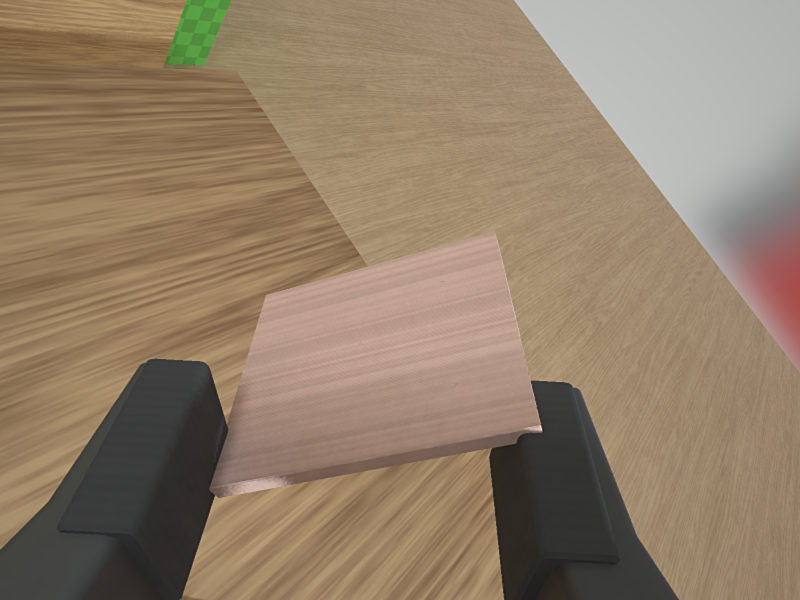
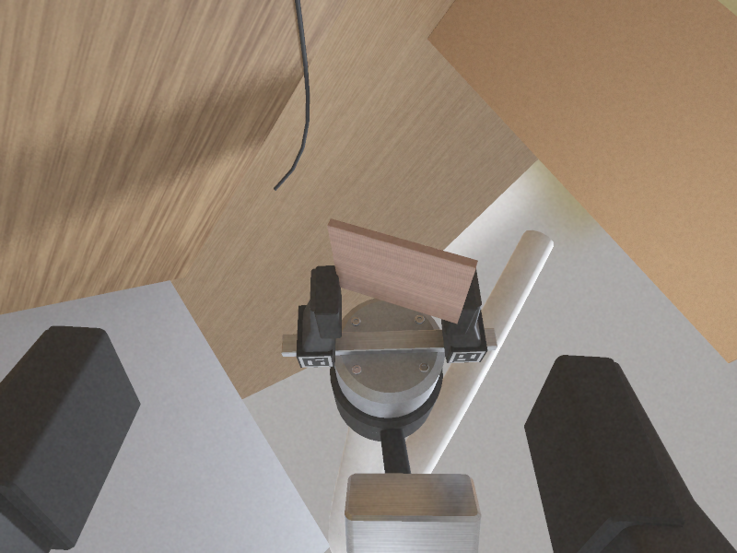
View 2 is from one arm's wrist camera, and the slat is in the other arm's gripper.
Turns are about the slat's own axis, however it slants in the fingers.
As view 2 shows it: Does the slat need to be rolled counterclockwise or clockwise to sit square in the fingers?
Counterclockwise
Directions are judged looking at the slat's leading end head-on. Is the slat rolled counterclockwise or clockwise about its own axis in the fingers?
Clockwise
